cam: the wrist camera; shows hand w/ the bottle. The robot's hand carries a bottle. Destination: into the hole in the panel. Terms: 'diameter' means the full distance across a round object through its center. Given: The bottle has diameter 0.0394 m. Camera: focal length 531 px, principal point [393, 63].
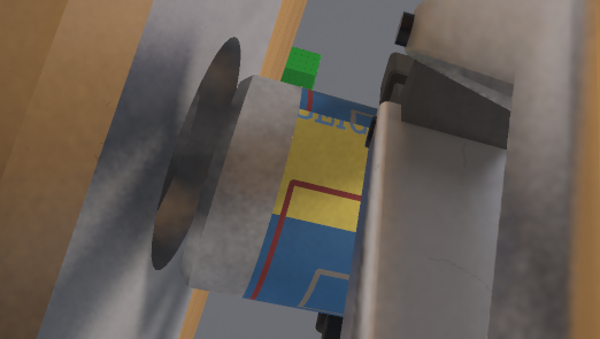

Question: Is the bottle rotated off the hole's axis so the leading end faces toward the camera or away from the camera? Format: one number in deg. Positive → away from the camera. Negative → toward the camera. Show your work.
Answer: If it were straight, the bottle would be seen about 82° from end-on
It's seen about 88° from end-on
Its tail end leans 88 - 82 = 6° away from the camera, so its leading end points toward the camera
Answer: -6
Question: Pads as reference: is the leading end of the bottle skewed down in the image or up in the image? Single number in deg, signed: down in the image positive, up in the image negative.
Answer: -3
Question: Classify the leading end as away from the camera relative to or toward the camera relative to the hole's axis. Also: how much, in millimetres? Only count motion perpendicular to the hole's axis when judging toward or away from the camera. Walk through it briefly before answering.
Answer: Leading end at [212, 172], hole at [202, 148]
Gap along the axis ≈ 3.2 mm
Pushed straight in, it lands at [195, 168]
Its miss has a component of 0.5 px toward the camera
Scale that way ≈ 0.98 px/mm
Offset = 0.5 / 0.98 = 0.5 mm
Answer: toward, 0.5 mm
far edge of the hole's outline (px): [218, 154]
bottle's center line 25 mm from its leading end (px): [341, 202]
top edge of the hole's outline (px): [238, 41]
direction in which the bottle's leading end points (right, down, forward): [-0.93, -0.28, -0.22]
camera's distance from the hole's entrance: 10.7 cm
